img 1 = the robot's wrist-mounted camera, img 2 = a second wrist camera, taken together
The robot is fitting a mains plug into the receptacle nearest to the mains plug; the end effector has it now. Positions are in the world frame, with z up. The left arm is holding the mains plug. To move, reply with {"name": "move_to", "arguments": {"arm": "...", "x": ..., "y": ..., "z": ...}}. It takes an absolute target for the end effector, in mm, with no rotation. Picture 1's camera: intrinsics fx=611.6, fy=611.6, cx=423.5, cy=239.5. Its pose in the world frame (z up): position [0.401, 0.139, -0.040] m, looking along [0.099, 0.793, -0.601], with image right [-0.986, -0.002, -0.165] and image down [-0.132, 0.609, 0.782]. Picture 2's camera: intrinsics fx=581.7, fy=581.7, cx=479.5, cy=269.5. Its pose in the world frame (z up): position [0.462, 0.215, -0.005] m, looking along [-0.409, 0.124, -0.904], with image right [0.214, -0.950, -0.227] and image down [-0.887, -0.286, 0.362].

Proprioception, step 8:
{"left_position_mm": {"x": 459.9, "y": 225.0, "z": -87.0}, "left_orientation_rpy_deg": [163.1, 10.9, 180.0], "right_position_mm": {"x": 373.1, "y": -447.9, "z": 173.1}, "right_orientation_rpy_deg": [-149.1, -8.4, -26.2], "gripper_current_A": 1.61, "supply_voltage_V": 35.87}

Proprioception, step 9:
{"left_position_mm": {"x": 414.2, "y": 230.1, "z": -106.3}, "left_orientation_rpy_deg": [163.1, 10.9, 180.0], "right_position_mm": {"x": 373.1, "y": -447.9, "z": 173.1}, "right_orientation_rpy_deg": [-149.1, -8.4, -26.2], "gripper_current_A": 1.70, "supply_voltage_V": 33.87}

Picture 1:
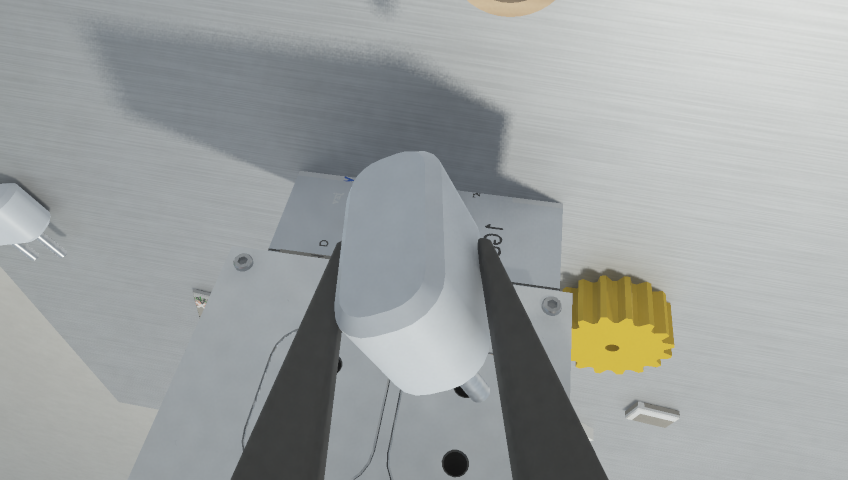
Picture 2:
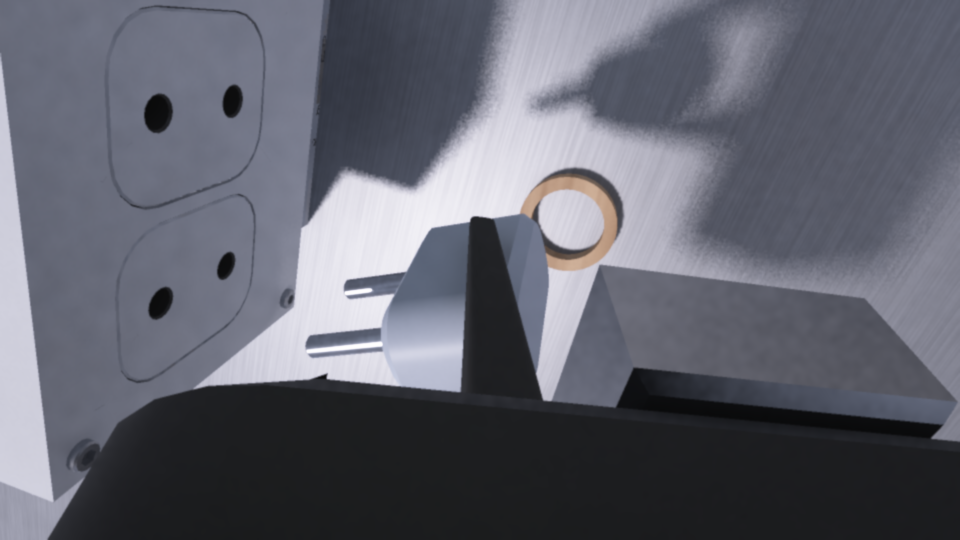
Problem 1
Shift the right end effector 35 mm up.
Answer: {"name": "move_to", "arguments": {"arm": "right", "x": 373.1, "y": -447.9, "z": 208.1}}
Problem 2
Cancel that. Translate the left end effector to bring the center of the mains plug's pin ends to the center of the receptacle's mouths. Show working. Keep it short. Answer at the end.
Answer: Now at {"x": 414.2, "y": 230.1, "z": -106.3}
Move by {"x": 1.5, "y": 25.9, "z": 5.7}
x: 414.2 + 1.5 = 415.7
y: 230.1 + 25.9 = 256.0
z: -106.3 + 5.7 = -100.6
Final answer: {"name": "move_to", "arguments": {"arm": "left", "x": 415.7, "y": 256.0, "z": -100.6}}
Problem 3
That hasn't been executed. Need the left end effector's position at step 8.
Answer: {"x": 459.9, "y": 225.0, "z": -87.0}
